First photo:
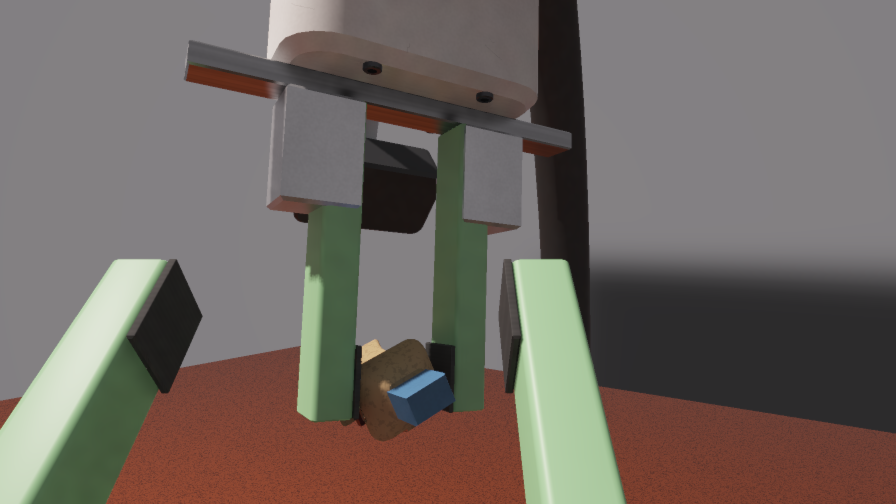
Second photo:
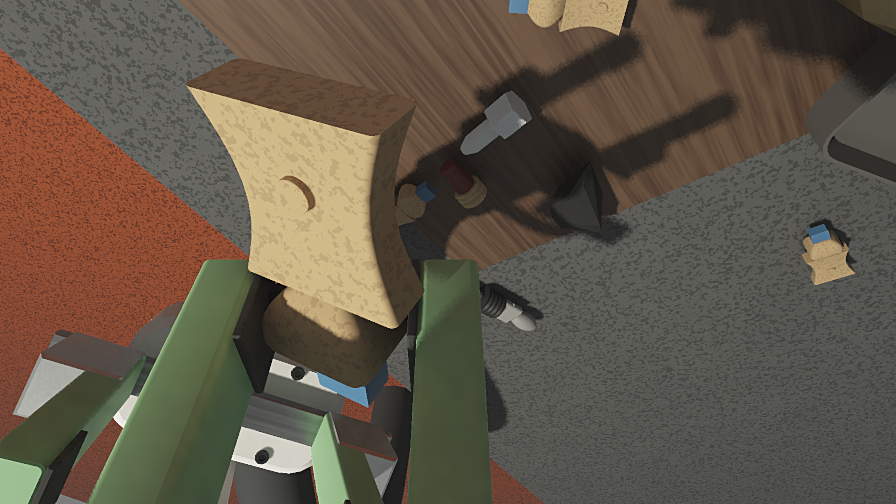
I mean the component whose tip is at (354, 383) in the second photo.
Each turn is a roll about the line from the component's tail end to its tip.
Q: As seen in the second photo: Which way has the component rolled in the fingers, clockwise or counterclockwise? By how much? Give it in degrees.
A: clockwise, 27°
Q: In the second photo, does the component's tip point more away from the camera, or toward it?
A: away
